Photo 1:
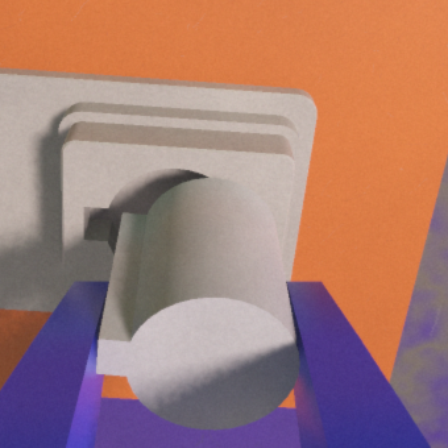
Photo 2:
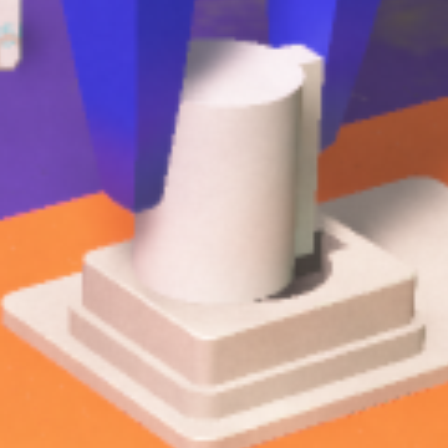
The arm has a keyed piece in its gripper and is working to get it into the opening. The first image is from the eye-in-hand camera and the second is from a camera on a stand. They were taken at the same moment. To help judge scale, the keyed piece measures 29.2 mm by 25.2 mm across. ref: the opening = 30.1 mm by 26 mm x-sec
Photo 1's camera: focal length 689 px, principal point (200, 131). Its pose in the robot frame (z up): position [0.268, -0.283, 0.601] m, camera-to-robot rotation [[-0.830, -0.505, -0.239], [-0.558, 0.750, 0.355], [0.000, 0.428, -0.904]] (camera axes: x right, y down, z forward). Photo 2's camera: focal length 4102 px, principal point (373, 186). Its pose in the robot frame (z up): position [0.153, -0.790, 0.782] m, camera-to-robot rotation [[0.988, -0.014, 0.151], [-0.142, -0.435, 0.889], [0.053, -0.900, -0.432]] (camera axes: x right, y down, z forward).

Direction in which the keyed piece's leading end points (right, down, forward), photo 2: [-0.05, 0.90, 0.43]
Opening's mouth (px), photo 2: (250, 263)
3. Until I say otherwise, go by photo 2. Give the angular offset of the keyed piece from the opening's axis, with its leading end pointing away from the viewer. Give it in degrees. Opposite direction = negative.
0
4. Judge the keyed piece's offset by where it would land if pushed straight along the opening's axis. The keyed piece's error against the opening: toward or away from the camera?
Toward
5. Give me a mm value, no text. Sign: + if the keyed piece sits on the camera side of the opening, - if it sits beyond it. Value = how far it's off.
3.7
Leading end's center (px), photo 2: (213, 267)
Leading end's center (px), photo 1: (209, 236)
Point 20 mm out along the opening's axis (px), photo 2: (255, 148)
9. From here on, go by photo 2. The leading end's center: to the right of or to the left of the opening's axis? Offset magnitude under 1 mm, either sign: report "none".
Left
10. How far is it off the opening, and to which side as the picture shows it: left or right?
5.7 mm to the left
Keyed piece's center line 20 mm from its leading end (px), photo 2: (218, 151)
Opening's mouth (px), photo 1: (174, 229)
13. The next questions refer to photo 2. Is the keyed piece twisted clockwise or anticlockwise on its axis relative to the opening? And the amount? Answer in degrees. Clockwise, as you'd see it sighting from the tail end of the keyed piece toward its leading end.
3° clockwise
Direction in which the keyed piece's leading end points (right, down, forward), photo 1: [0.00, -0.43, 0.90]
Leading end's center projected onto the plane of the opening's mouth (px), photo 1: (209, 233)
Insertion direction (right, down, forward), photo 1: [0.00, -0.43, 0.90]
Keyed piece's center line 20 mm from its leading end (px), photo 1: (211, 306)
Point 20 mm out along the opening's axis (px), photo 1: (169, 297)
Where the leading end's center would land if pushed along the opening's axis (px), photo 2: (213, 272)
